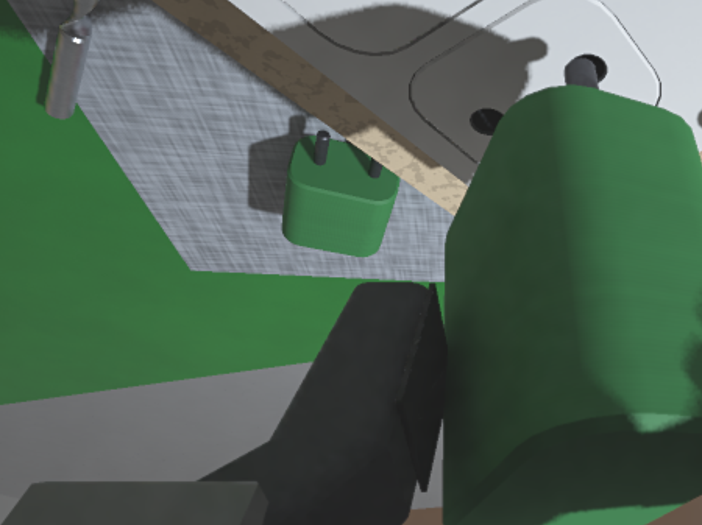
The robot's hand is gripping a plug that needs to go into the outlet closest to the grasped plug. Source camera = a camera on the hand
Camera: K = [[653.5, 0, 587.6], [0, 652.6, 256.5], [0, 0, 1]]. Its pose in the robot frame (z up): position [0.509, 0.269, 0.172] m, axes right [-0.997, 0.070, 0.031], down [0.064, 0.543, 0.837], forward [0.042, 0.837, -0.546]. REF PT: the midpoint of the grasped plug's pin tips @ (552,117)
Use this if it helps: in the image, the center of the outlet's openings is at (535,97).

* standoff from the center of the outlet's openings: 6.7 mm

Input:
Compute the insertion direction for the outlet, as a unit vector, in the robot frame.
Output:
[0.00, 0.00, -1.00]

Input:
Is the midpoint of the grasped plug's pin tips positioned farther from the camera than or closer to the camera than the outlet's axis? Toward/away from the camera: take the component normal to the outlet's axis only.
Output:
closer

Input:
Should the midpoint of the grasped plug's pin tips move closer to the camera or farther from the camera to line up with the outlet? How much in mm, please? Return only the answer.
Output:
2.4 mm farther

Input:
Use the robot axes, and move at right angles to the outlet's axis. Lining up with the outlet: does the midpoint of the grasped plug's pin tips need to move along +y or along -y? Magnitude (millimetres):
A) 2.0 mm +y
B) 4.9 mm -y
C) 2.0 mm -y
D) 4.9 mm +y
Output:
A

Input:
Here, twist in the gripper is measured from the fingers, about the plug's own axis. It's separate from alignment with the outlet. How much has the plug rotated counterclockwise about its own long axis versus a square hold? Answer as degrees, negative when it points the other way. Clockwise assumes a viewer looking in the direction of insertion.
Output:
-25

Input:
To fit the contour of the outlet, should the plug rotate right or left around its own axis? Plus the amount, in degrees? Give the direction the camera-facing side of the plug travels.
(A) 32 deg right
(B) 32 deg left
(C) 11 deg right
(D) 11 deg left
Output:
A

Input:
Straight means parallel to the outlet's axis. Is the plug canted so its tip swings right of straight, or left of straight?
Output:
Left

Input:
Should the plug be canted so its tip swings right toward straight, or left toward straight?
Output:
Right

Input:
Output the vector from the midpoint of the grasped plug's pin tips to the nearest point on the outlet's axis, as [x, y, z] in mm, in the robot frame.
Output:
[2.8, 2.0, 0.0]

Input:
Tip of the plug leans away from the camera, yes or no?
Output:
Yes

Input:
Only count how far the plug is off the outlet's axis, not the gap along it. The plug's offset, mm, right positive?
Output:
2.5 mm

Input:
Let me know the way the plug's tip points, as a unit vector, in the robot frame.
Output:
[0.09, 0.02, -1.00]
